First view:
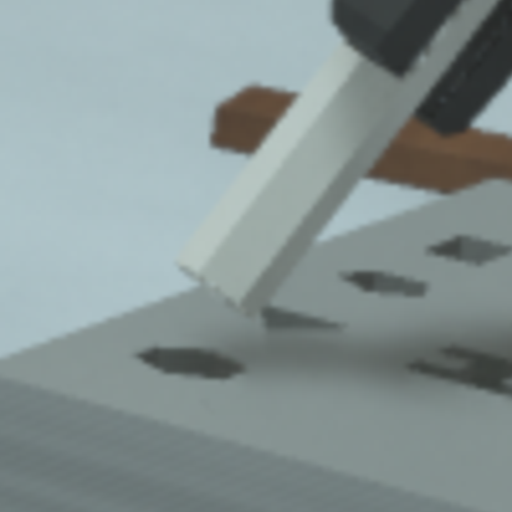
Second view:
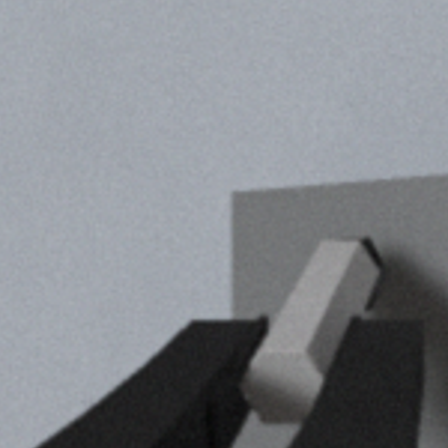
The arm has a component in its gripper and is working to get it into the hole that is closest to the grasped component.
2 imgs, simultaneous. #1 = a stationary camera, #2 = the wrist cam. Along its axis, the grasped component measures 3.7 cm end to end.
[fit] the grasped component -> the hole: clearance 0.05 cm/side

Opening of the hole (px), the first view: [190, 361]
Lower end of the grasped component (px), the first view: [212, 292]
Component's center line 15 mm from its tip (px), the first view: [325, 144]
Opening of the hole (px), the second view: [353, 275]
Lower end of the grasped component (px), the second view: [342, 271]
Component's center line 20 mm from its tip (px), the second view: [314, 327]
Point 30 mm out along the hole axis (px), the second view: [167, 262]
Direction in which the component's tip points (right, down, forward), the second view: [0.00, -0.25, 0.97]
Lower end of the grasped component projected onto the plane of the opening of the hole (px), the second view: [371, 273]
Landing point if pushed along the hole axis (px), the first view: [203, 356]

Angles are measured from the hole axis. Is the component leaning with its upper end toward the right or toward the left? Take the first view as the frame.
Its upper end is leaning toward the right.

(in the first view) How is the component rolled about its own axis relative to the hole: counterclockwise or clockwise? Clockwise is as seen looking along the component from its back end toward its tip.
Clockwise

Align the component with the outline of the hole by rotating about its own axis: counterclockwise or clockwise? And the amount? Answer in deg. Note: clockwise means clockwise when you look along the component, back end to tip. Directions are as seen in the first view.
6° counterclockwise

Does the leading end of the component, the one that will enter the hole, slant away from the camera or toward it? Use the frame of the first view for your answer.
toward

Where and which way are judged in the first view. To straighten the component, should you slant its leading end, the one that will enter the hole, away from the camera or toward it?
away

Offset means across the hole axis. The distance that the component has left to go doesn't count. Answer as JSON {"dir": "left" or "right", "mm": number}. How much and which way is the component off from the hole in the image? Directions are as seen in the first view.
{"dir": "right", "mm": 0.9}

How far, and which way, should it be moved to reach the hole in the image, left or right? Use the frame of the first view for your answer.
0.9 mm left

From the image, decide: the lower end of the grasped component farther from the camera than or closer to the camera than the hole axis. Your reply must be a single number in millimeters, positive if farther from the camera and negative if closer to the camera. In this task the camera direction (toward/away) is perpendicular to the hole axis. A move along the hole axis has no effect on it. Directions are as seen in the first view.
2.3

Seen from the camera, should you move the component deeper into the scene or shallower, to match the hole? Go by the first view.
Shallower
